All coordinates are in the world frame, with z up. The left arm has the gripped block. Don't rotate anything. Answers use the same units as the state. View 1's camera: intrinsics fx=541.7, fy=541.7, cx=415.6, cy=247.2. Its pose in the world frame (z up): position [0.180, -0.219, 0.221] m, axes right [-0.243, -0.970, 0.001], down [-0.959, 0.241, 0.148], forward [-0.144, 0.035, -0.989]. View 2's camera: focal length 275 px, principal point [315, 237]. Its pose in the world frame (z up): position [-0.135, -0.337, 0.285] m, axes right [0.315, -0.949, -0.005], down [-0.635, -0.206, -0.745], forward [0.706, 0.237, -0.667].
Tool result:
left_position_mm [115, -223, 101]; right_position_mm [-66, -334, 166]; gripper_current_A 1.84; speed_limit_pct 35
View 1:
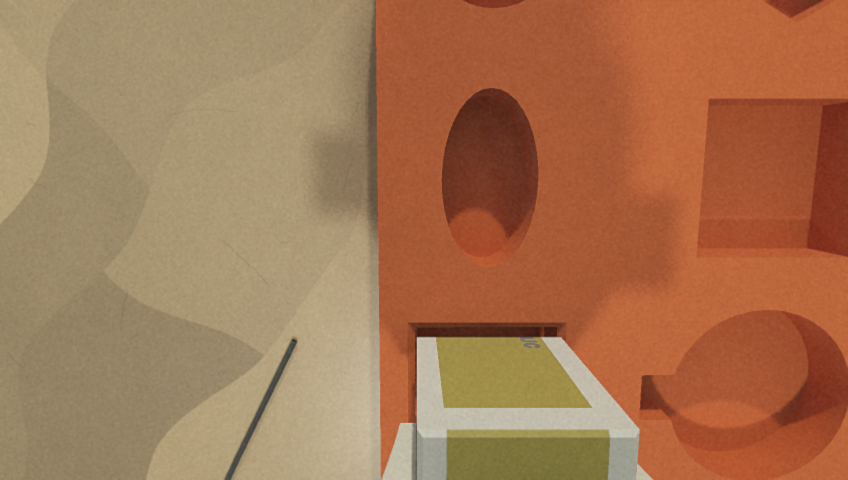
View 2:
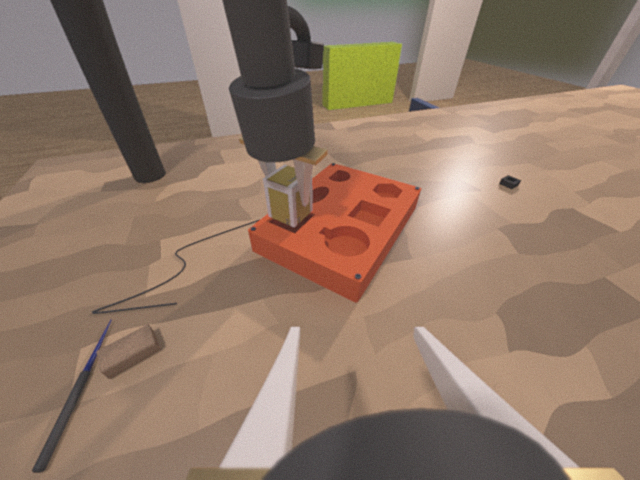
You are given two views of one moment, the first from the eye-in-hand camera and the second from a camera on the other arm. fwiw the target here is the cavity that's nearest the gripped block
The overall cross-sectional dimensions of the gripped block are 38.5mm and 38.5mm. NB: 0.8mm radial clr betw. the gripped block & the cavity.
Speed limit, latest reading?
35%

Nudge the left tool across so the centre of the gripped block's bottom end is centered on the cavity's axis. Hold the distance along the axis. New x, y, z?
[115, -223, 101]
